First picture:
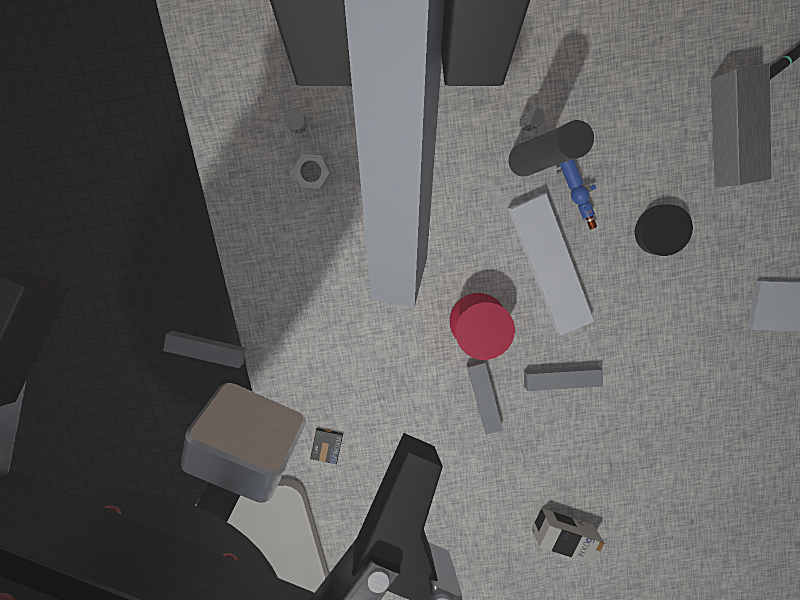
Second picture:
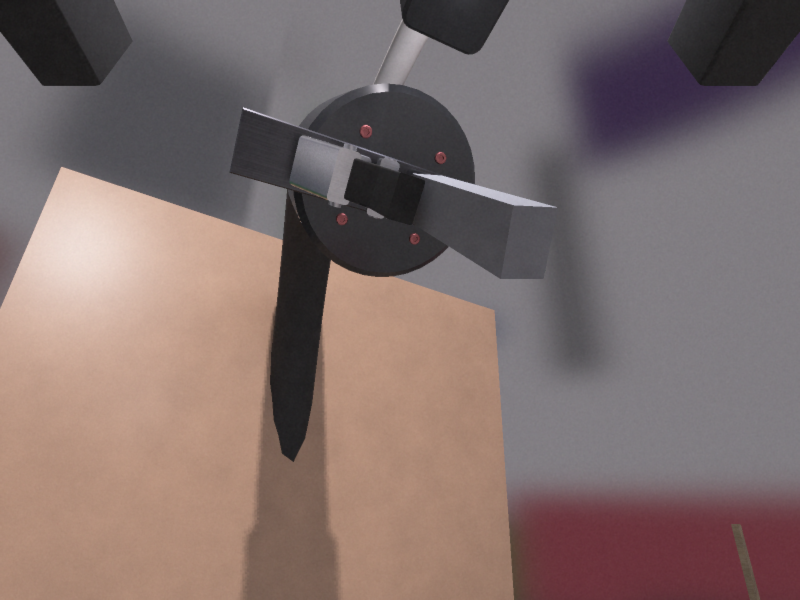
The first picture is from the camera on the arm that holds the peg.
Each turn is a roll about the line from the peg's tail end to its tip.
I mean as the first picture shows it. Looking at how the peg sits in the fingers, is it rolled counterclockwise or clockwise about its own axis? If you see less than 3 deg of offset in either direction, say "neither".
Clockwise
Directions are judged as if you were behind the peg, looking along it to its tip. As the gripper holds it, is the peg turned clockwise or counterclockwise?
Clockwise
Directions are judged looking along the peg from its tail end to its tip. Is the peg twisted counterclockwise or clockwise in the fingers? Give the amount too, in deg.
13 deg clockwise
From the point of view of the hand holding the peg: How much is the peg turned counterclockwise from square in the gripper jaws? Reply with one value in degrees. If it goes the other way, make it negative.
-13
